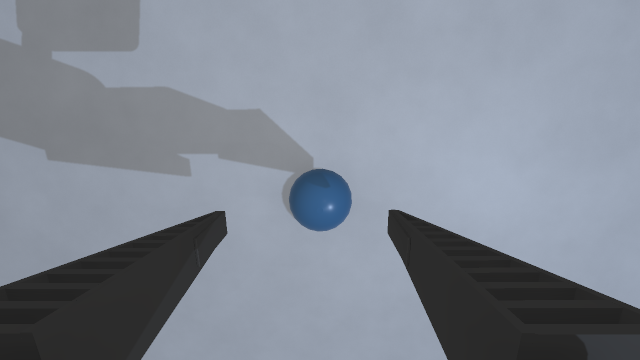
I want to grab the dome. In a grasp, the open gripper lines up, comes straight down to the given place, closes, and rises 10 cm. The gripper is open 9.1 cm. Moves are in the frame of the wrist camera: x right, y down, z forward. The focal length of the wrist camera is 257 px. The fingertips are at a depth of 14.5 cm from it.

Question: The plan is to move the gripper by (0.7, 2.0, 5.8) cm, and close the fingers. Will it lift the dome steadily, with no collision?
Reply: No.

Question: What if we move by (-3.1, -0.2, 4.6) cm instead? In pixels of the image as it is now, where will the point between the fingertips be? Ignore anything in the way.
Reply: (268, 208)
